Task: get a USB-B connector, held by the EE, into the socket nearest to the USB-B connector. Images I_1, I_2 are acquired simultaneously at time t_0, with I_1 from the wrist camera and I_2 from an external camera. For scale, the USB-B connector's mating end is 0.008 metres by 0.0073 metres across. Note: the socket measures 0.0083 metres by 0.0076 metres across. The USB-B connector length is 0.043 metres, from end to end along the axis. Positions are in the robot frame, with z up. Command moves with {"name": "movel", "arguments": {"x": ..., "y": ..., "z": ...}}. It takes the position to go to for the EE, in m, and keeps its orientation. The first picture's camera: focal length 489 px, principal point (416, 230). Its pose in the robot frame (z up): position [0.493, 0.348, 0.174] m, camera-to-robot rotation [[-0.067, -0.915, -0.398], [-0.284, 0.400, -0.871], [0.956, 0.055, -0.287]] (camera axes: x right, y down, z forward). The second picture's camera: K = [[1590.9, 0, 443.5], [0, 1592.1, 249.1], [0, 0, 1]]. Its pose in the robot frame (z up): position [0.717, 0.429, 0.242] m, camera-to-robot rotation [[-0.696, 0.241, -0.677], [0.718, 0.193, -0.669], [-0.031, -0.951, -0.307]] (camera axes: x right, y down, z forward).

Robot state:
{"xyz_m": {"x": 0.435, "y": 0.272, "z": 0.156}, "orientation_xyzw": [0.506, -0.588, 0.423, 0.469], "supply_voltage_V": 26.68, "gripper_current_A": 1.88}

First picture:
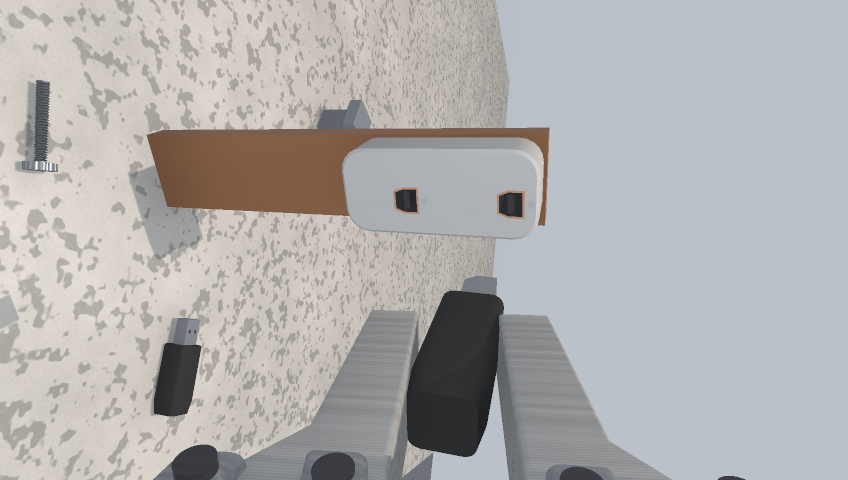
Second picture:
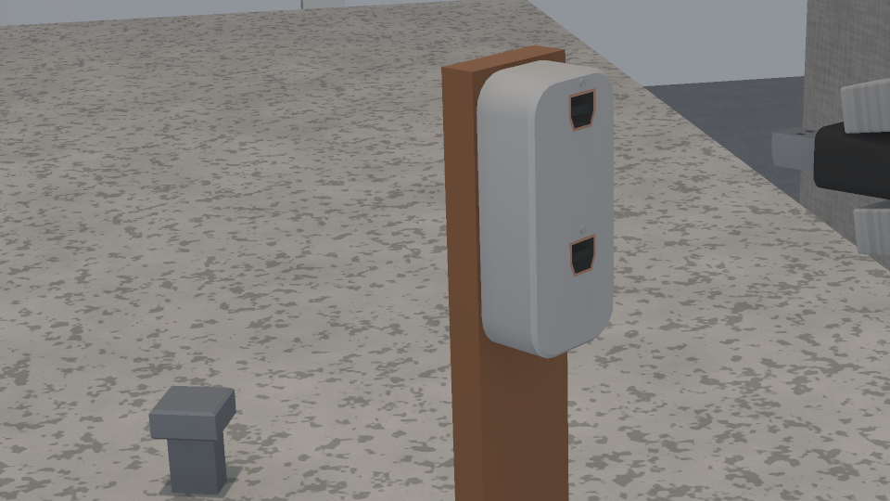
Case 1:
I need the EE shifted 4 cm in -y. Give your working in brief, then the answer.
Now at {"x": 0.435, "y": 0.272, "z": 0.156}
Move by {"x": 0.000, "y": -0.040, "z": 0.000}
x: 0.435 + 0.000 = 0.435
y: 0.272 - 0.040 = 0.232
z: 0.156 + 0.000 = 0.156
So: {"name": "movel", "arguments": {"x": 0.435, "y": 0.232, "z": 0.156}}
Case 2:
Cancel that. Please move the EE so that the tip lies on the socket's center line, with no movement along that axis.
{"name": "movel", "arguments": {"x": 0.436, "y": 0.272, "z": 0.157}}
